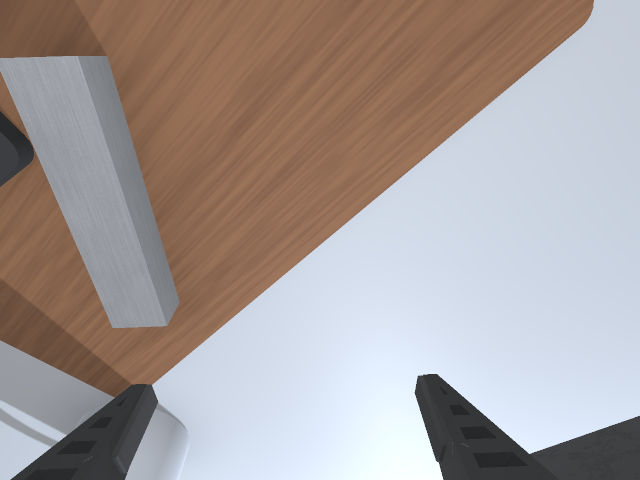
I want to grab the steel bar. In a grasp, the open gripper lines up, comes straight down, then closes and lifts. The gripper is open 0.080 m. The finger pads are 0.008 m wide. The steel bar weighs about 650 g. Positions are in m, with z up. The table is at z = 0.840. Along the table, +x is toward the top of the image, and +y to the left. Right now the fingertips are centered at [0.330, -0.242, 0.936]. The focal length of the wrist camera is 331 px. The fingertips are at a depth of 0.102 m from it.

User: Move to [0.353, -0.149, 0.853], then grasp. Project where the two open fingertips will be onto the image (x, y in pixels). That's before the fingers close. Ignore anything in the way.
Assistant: [19, 215] and [185, 210]

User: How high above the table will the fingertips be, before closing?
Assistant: 0.013 m

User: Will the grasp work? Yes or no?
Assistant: Yes
